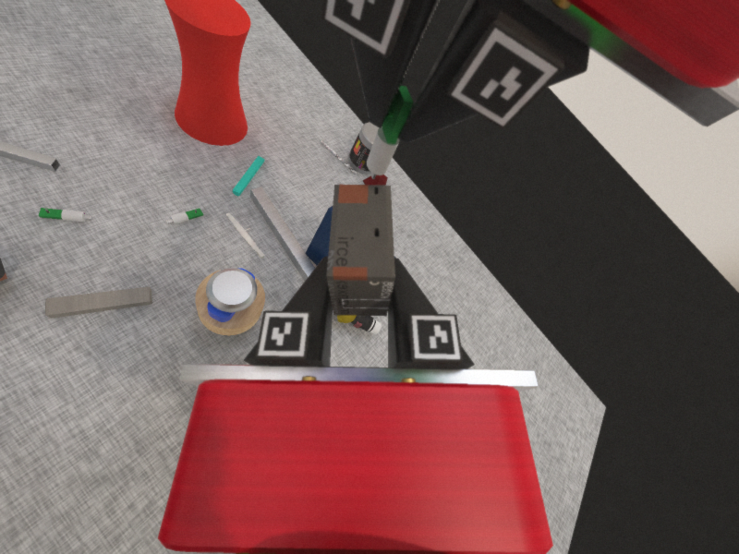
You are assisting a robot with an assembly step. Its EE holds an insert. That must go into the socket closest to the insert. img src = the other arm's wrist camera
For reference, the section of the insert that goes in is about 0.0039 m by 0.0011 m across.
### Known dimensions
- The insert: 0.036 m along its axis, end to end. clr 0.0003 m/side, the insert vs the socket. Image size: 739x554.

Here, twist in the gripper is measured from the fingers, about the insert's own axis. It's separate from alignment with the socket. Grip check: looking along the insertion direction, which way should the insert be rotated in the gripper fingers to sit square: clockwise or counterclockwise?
Clockwise

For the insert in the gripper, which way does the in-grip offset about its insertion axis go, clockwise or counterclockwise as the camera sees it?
counterclockwise

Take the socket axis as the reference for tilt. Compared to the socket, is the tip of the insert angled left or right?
Left.

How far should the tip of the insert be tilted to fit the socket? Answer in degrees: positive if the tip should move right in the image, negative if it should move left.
+15°

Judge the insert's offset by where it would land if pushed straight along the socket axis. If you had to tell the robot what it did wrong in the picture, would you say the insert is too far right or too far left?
I'd say it's too far left.

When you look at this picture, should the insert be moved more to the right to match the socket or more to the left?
right

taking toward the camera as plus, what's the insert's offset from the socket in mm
-5 mm

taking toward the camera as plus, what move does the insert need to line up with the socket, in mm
+5 mm
